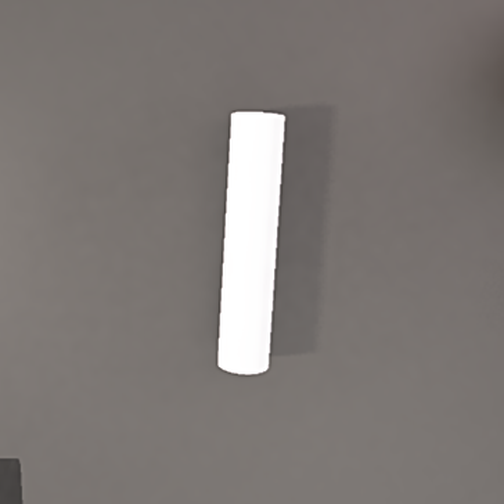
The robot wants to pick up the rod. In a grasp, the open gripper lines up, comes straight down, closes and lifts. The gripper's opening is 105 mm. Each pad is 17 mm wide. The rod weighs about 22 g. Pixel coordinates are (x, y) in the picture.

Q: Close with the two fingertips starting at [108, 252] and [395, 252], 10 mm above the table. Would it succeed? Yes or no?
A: Yes
